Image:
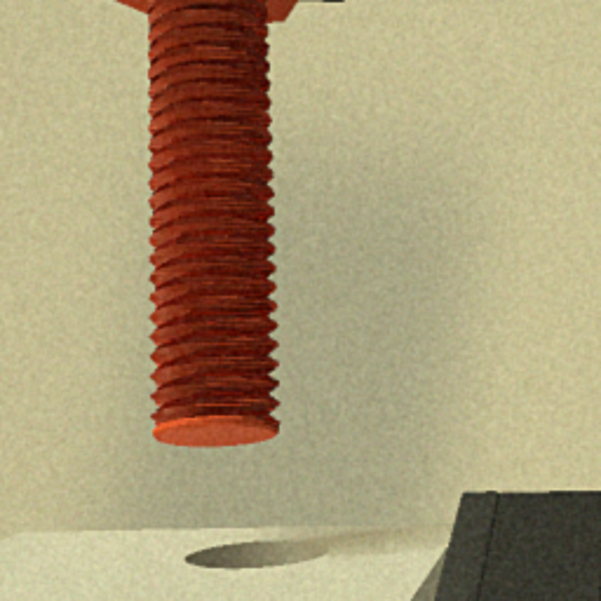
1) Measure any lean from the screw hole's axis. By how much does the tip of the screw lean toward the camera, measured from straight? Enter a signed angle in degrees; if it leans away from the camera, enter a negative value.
16°
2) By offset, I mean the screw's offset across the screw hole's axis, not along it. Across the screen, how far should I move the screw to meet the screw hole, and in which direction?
2.2 mm to the right
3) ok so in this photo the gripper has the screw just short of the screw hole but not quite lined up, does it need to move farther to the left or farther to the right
farther to the right
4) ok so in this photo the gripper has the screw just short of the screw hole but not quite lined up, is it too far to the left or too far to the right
too far to the left
